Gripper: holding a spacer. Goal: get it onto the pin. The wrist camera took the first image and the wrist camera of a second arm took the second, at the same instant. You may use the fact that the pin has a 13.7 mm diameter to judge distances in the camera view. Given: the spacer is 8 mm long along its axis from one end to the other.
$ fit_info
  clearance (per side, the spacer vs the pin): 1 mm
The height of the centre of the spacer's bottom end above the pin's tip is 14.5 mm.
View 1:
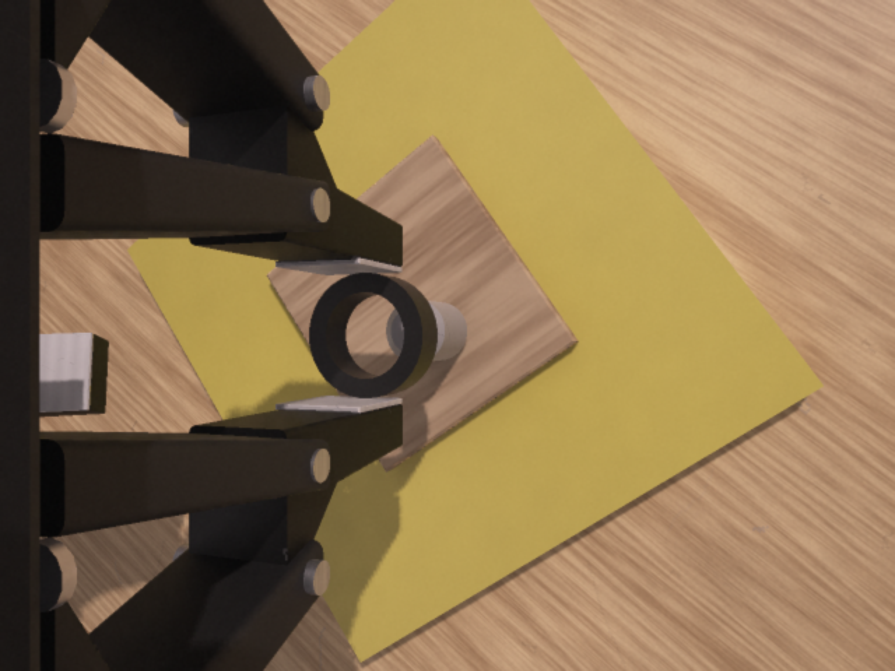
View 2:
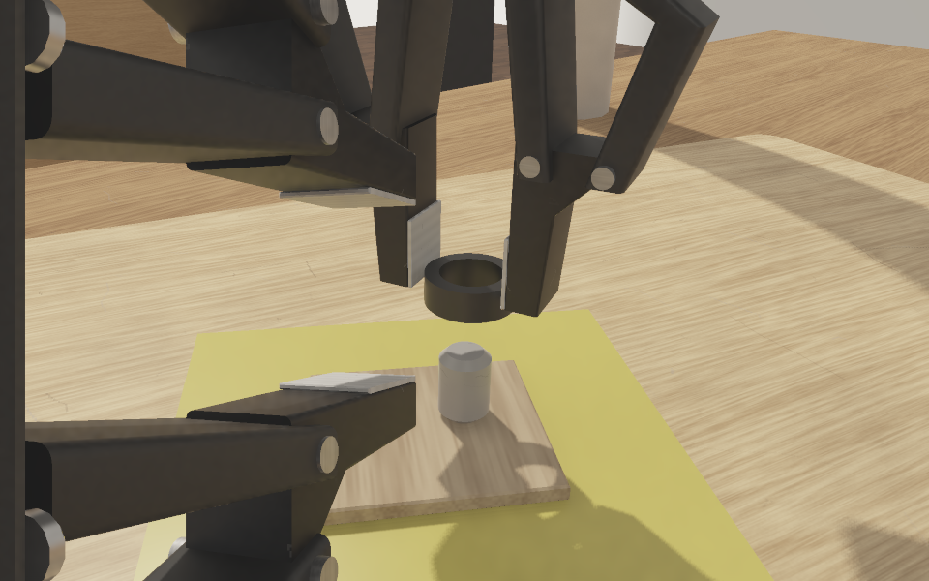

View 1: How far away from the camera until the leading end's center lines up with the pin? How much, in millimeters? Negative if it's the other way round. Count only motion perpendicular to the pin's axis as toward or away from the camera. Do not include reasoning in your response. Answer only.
0.0

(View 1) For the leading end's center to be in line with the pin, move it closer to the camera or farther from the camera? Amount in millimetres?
0.0 mm

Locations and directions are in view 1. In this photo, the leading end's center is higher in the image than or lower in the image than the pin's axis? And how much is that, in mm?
lower, 0.9 mm
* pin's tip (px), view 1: (411, 330)
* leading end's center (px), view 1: (382, 335)
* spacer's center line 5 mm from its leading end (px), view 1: (371, 335)
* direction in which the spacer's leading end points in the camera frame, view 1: [0.33, -0.01, 0.94]
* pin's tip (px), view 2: (465, 350)
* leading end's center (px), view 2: (470, 301)
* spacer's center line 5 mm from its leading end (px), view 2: (471, 283)
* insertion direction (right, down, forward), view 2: [-0.03, 0.89, 0.45]
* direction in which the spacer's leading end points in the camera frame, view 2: [-0.03, 0.89, 0.45]
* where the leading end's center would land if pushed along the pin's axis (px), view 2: (468, 351)
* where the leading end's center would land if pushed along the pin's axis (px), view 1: (411, 335)
